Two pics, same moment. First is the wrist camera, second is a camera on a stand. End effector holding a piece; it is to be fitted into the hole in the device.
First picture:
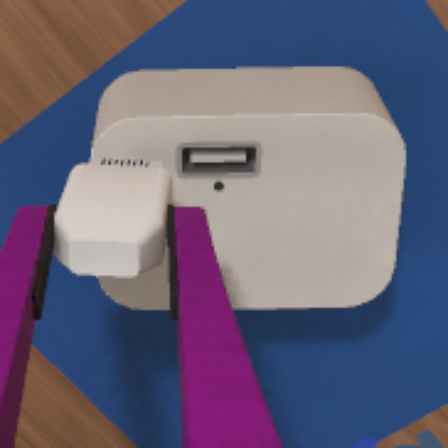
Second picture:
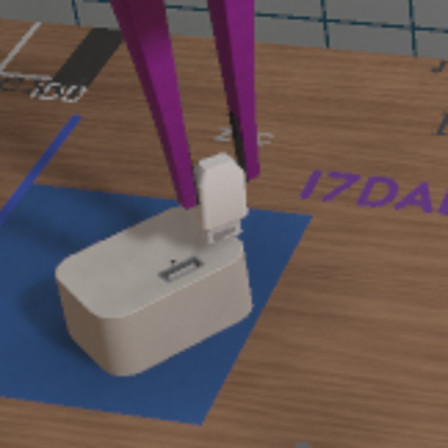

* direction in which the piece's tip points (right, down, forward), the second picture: [0.00, 0.85, 0.53]
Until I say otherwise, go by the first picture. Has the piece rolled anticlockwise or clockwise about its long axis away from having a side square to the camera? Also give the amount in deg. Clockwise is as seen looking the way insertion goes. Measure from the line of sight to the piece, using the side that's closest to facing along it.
anticlockwise, 13.3°
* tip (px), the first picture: (126,170)
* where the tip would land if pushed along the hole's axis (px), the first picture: (127,157)
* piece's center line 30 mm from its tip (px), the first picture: (105,251)
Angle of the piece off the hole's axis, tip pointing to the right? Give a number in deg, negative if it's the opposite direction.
4.3
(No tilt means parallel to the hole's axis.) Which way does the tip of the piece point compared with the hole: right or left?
Right
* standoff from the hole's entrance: 0.006 m
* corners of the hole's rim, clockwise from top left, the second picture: (160,274), (193,257), (202,264), (168,281)
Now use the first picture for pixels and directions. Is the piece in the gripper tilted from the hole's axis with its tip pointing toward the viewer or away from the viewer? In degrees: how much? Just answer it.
toward, 0.6°
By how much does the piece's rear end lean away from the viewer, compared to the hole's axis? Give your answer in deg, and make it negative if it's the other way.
0.6
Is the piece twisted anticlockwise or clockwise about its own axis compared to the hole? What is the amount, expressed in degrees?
clockwise, 2.0°
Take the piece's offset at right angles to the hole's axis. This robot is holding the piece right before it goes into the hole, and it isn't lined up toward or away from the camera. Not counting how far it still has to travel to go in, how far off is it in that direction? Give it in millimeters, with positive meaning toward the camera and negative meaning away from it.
+1 mm
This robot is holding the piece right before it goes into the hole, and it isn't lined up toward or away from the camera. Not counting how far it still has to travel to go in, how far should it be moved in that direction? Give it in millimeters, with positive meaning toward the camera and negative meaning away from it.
-1 mm
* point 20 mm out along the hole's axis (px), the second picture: (173,225)
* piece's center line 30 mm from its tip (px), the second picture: (215,166)
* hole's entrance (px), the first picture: (218,160)
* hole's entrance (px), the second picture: (181,269)
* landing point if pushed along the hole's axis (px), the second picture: (224,250)
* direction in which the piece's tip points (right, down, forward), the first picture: [0.10, -0.47, 0.88]
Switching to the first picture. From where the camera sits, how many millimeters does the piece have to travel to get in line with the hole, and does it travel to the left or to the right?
18 mm, to the right
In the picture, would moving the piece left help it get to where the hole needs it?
No
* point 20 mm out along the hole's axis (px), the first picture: (224,207)
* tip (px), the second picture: (221,236)
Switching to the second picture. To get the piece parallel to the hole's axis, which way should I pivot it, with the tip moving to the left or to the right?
right
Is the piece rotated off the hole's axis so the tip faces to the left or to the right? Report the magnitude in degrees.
left, 3.6°
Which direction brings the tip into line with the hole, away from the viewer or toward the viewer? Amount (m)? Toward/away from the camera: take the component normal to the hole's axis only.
toward, 0.007 m
